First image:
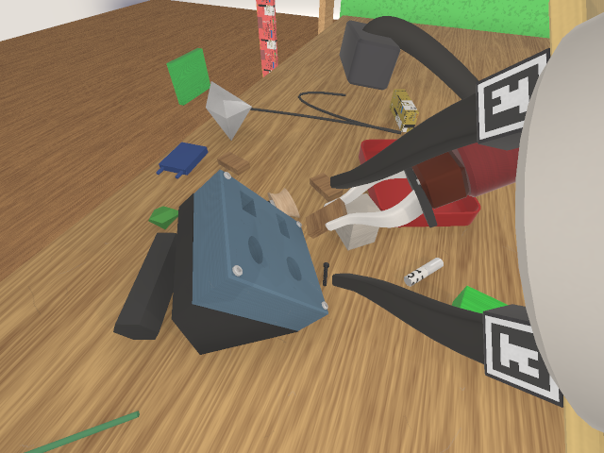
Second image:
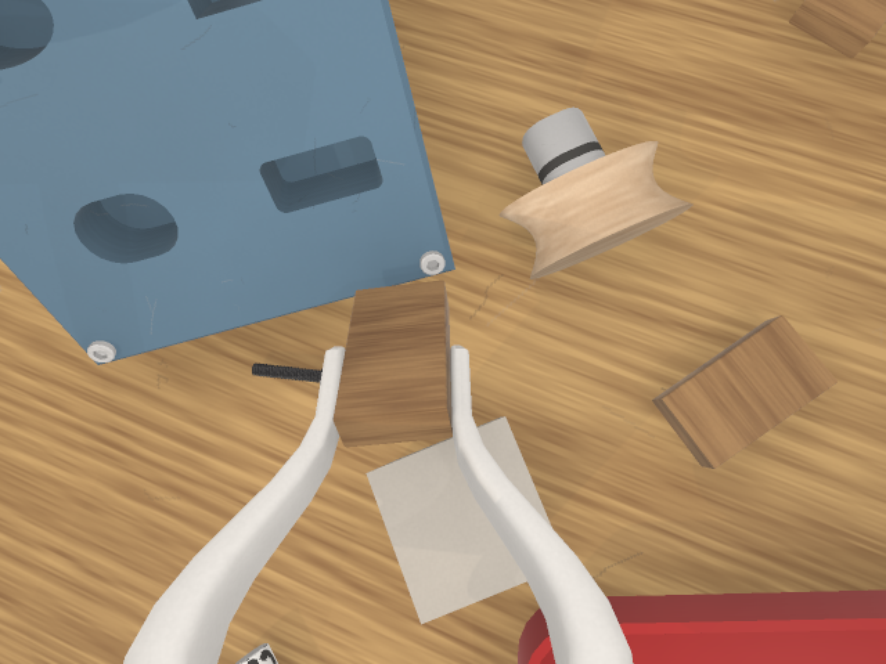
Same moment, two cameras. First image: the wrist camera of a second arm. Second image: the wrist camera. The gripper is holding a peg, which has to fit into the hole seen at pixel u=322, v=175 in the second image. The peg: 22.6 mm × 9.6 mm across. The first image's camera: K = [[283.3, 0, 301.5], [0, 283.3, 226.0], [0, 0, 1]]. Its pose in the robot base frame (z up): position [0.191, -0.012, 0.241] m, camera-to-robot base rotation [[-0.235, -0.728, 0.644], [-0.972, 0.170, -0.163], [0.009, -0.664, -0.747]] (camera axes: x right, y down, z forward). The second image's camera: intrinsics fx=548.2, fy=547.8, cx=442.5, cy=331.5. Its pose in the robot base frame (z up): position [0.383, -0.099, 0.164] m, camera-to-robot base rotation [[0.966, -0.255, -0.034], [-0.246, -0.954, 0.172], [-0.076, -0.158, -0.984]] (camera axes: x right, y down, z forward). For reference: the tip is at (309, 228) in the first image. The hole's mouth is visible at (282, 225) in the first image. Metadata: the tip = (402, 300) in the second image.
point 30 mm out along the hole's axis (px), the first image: (308, 206)
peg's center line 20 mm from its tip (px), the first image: (325, 218)
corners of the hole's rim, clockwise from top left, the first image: (275, 212), (284, 218), (290, 239), (280, 233)
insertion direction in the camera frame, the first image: [-0.76, 0.55, 0.34]
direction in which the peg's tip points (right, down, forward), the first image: [-0.79, 0.45, 0.43]
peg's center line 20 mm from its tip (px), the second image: (399, 355)
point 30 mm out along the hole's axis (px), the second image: (319, 244)
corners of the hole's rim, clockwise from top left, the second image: (256, 165), (368, 133), (385, 186), (279, 215)
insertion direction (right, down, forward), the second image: [-0.14, -0.64, 0.75]
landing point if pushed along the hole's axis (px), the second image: (399, 280)
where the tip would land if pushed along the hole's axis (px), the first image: (302, 232)
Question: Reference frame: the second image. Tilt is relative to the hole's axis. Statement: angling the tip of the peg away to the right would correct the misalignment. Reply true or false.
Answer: false
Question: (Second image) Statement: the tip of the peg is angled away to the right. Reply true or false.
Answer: true
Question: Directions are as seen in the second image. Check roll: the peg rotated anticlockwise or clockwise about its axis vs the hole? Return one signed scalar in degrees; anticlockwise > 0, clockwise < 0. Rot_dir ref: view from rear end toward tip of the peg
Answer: -4
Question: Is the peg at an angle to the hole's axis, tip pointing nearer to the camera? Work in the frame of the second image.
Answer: yes
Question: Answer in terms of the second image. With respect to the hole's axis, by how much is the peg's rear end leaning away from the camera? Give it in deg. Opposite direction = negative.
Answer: +2
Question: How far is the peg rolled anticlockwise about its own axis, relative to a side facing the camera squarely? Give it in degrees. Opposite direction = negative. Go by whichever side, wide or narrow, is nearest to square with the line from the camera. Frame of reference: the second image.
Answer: +14
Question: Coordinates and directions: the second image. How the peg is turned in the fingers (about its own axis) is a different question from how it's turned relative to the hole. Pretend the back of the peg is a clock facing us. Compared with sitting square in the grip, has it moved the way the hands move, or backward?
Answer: It has moved backward, 8°.
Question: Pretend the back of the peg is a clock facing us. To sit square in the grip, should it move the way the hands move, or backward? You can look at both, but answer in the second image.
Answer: It should move the way the hands move, 8°.
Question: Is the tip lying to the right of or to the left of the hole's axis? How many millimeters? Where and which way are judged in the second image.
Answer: 17 mm right
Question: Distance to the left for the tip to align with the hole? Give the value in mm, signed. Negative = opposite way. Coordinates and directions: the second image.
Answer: +17
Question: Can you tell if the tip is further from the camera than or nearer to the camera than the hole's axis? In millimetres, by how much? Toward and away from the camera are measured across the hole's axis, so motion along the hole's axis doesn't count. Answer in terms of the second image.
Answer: 30 mm further
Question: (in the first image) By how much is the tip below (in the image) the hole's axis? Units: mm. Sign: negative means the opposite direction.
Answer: +16
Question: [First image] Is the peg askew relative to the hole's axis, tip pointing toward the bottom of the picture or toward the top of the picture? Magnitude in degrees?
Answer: 6° up
